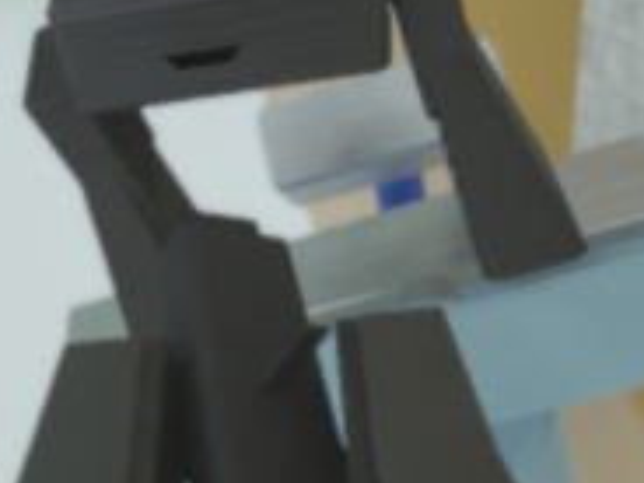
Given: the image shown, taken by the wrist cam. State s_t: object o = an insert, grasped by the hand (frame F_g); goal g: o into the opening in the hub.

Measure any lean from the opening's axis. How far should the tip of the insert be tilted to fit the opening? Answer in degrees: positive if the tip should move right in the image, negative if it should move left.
+7°

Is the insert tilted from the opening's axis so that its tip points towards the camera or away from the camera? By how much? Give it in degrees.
5 deg towards

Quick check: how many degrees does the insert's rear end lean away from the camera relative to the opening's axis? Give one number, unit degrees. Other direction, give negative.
5

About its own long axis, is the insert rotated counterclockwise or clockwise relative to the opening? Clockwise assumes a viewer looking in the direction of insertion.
Clockwise

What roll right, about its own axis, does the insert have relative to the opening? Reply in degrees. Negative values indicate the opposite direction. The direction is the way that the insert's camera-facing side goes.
31

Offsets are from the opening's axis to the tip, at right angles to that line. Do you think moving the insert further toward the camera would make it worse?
No
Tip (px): [214, 219]
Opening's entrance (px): [204, 60]
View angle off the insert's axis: 48 deg
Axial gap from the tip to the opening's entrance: 27 mm
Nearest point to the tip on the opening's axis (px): [210, 190]
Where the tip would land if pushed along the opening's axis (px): [208, 87]
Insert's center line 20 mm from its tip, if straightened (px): [221, 356]
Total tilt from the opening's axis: 9 deg
